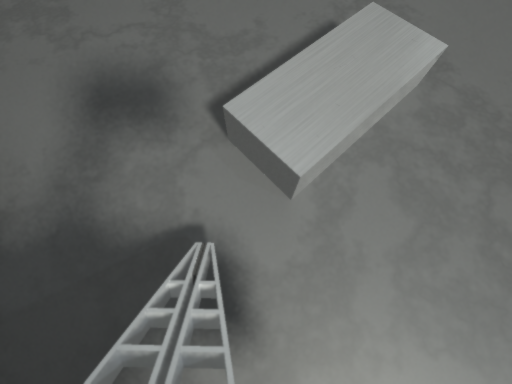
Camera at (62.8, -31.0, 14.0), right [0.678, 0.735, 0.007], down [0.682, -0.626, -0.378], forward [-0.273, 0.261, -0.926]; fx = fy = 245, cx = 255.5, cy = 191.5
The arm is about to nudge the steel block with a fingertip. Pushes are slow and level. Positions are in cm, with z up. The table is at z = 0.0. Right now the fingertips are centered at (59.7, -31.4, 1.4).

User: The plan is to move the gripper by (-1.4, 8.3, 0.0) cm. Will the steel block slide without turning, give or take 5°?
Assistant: Yes
